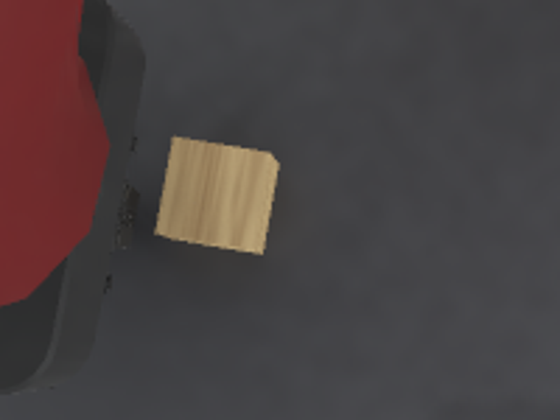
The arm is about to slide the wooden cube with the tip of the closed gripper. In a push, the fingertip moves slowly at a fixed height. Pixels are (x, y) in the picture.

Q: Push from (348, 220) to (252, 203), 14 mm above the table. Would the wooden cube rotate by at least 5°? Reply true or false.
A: false
